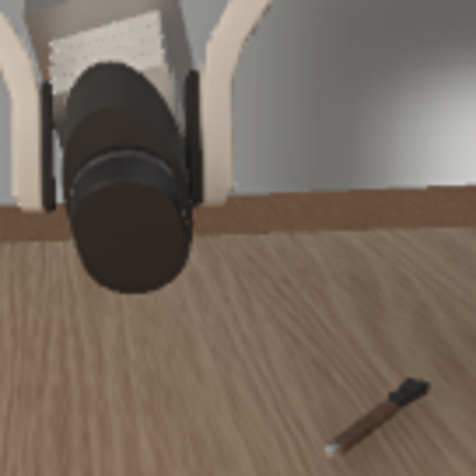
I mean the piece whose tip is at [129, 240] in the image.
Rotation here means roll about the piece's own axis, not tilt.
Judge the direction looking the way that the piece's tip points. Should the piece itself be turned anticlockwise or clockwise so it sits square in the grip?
Anticlockwise
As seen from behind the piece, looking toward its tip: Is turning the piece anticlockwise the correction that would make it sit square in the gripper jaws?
Yes
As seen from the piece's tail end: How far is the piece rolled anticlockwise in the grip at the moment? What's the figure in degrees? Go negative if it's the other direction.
-13
